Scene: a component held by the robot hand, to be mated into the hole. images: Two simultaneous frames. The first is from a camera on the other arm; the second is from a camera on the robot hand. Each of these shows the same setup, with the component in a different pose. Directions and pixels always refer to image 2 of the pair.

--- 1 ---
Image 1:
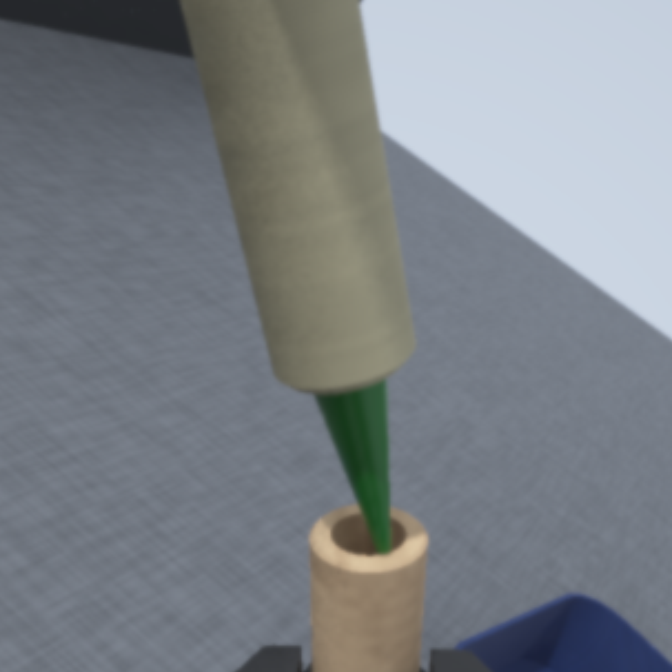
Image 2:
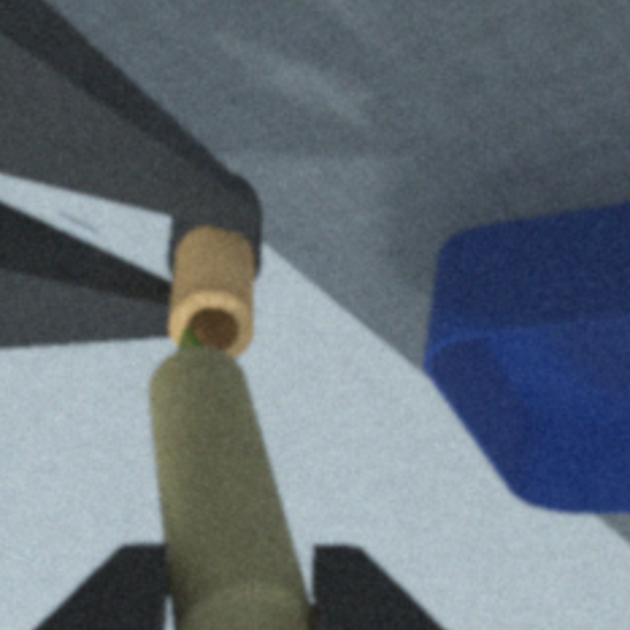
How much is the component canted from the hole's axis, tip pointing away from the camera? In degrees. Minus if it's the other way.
9.9

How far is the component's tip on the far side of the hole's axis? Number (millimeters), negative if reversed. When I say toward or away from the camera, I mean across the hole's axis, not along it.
0.3

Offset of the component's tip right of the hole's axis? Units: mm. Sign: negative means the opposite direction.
-3.7
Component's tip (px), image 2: [186, 331]
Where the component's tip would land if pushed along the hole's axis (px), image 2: [186, 330]
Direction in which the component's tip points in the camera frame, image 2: [-0.05, -0.43, 0.90]
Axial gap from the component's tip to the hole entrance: 0.3 mm

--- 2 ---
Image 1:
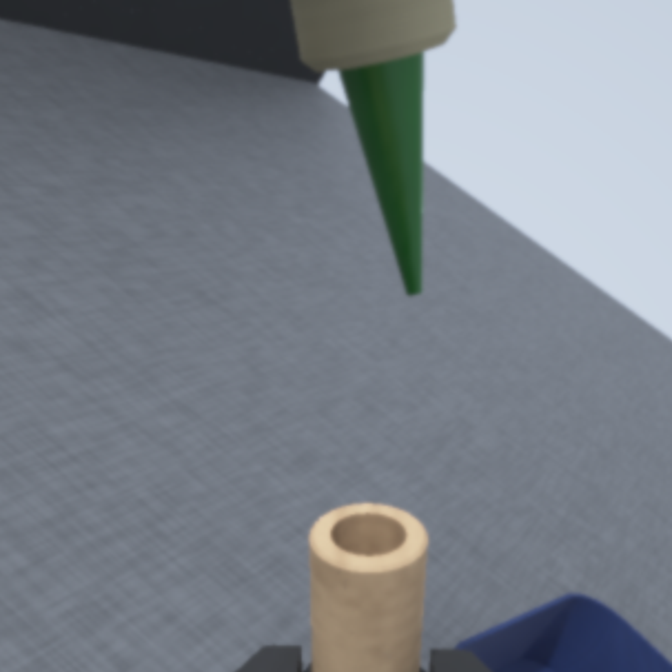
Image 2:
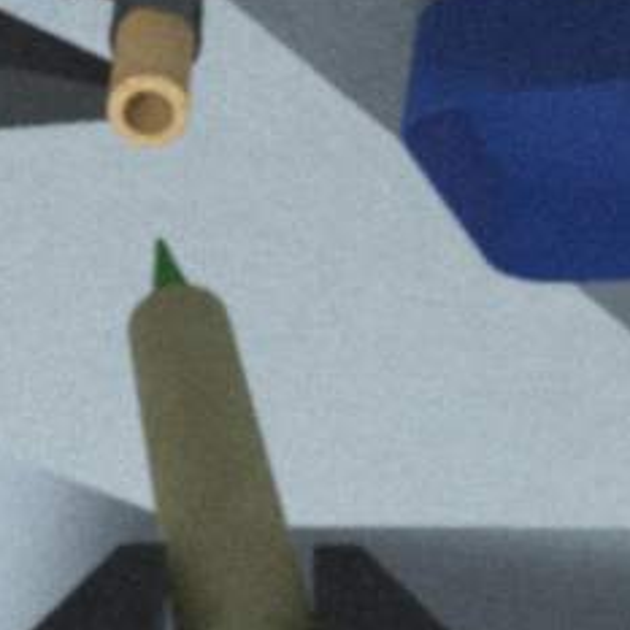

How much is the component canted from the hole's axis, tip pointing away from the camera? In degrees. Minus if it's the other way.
8.4

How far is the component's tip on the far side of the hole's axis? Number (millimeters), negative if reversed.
5.1

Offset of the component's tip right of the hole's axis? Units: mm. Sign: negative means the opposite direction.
3.2
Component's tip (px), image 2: [160, 242]
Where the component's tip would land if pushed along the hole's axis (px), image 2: [167, 144]
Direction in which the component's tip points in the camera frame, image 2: [-0.11, -0.61, 0.78]
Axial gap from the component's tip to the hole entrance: 24.5 mm

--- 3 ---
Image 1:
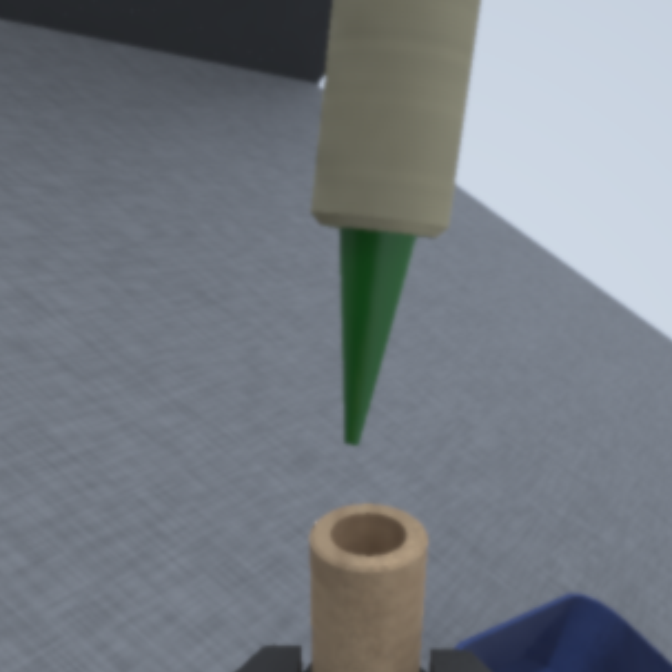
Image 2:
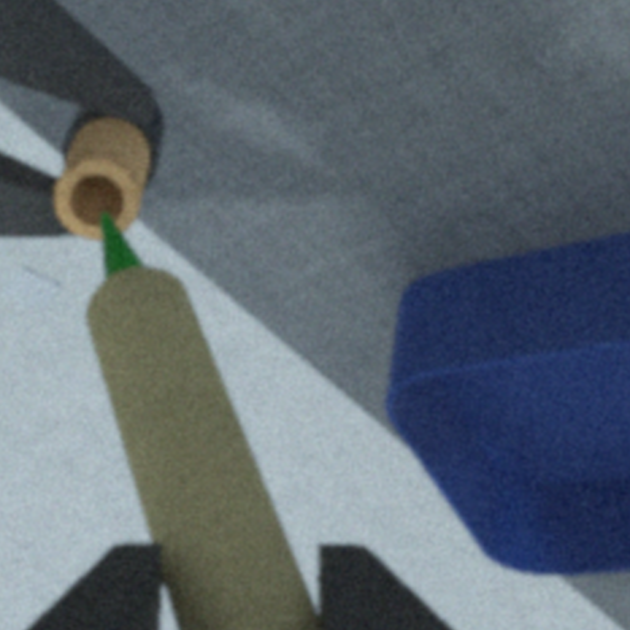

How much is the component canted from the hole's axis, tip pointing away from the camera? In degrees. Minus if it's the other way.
-8.6

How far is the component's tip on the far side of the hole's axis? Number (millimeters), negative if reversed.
-1.7

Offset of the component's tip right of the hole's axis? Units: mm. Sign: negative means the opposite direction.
1.7
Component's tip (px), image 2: [105, 216]
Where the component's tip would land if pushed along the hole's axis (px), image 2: [111, 193]
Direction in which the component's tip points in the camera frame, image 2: [-0.22, -0.66, 0.72]
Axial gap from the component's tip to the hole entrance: 9.9 mm

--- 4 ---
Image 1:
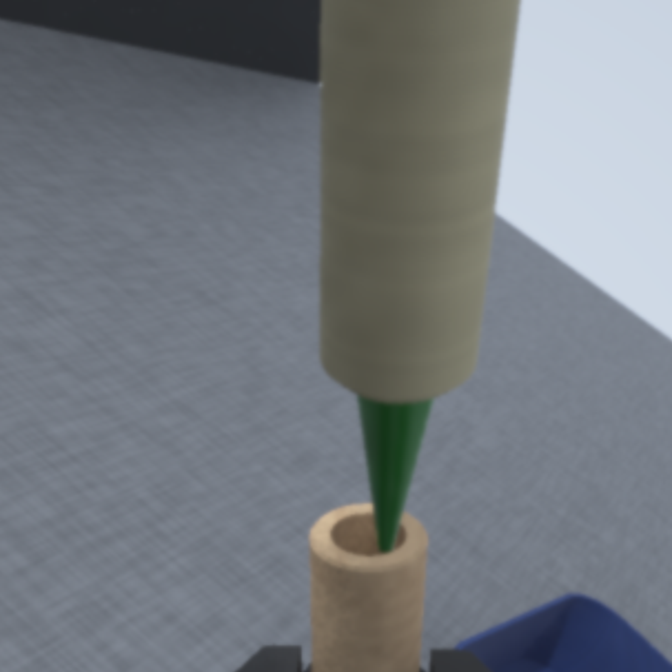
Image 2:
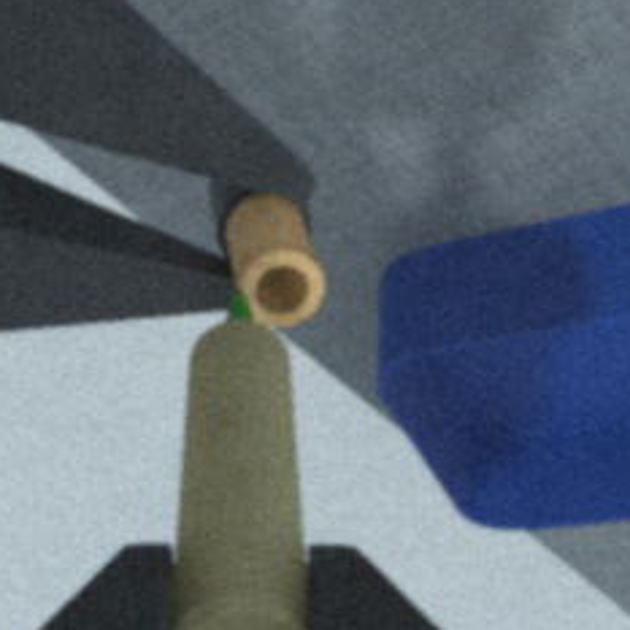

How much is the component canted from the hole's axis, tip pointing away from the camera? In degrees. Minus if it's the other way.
2.8

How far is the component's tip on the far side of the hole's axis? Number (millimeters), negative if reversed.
-2.7

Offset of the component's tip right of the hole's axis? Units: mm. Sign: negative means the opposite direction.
-6.1
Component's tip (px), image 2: [239, 294]
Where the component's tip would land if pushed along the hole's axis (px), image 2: [237, 285]
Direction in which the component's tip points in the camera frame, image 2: [0.05, -0.51, 0.86]
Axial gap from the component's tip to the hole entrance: 2.8 mm
